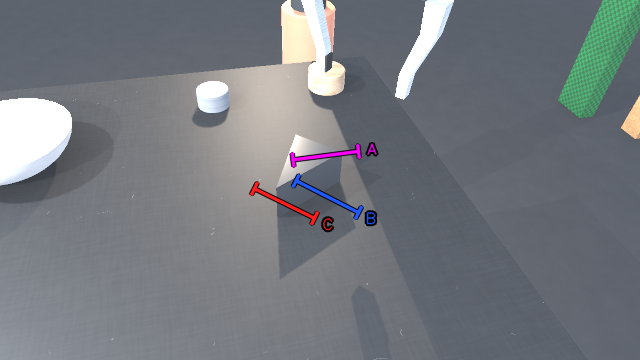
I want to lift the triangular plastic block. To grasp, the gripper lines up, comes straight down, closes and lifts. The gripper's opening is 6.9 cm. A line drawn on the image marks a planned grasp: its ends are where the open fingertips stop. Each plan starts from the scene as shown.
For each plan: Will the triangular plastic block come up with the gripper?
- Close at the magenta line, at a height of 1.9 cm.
No
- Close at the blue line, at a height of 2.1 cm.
No
